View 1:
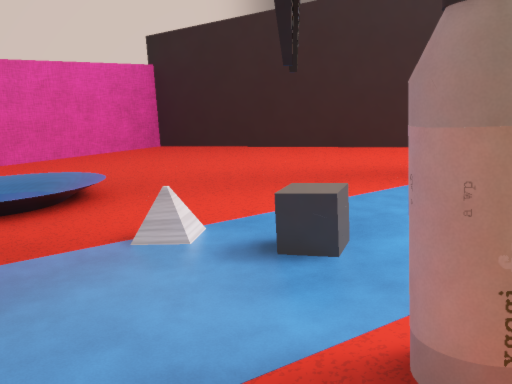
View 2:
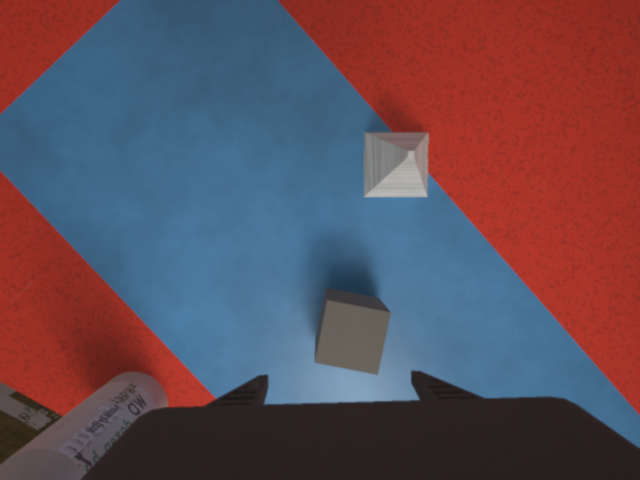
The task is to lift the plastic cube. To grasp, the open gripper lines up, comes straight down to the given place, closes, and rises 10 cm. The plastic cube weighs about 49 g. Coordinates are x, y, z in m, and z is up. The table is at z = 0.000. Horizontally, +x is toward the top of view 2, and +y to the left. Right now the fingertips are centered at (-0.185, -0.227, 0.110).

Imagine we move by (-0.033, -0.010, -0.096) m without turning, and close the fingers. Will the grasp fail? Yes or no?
Yes

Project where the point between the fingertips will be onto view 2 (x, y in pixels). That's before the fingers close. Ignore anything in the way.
(345, 361)

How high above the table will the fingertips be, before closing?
0.014 m

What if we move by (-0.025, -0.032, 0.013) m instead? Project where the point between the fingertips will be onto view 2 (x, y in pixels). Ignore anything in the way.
(437, 468)

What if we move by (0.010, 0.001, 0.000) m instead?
(338, 352)

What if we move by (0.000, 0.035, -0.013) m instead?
(251, 364)

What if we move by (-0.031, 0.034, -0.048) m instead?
(268, 395)

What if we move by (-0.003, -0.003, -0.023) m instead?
(342, 362)

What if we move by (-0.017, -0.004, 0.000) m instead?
(349, 424)

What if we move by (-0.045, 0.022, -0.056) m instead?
(292, 412)
